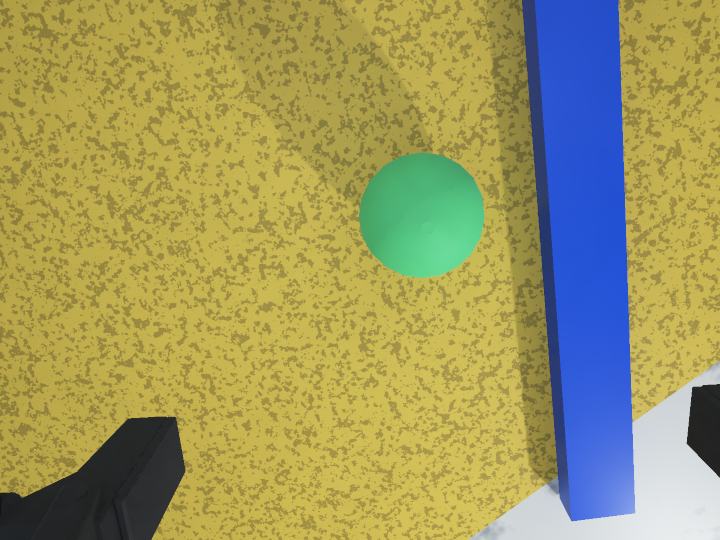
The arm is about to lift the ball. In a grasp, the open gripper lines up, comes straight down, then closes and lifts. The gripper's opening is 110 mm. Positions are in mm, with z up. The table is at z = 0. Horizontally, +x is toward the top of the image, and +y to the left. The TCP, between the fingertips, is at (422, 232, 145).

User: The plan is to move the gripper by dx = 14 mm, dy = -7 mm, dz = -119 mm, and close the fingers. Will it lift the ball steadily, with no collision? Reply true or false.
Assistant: true

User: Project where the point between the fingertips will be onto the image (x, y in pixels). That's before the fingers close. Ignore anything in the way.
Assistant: (415, 243)
